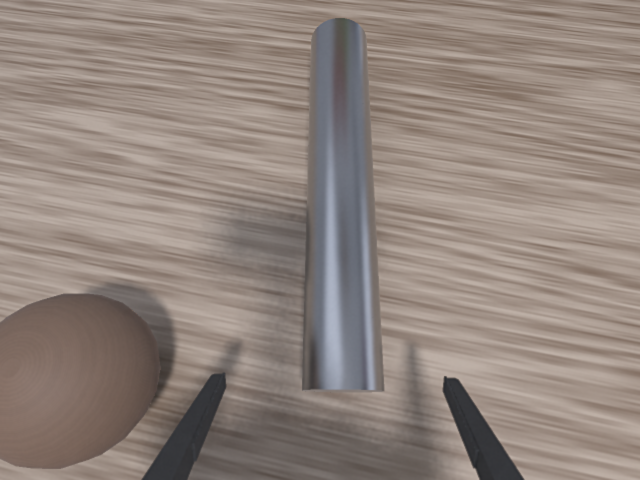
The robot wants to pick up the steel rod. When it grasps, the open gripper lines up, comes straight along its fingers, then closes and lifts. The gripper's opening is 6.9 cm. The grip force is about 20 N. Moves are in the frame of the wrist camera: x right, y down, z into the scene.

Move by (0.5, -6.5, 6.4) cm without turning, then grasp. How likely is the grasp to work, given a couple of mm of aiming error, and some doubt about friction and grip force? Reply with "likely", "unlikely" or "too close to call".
likely

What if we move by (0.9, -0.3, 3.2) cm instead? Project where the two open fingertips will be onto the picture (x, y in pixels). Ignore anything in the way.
(266, 344) and (439, 346)

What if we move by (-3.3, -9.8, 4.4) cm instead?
(174, 117) and (333, 116)

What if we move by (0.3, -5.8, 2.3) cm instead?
(247, 204) and (431, 204)

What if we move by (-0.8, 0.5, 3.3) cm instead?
(226, 362) and (397, 364)

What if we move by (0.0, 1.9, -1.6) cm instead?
(212, 465) and (460, 471)

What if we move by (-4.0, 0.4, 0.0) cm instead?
(102, 391) and (316, 395)

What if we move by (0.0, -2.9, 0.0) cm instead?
(226, 287) and (442, 289)
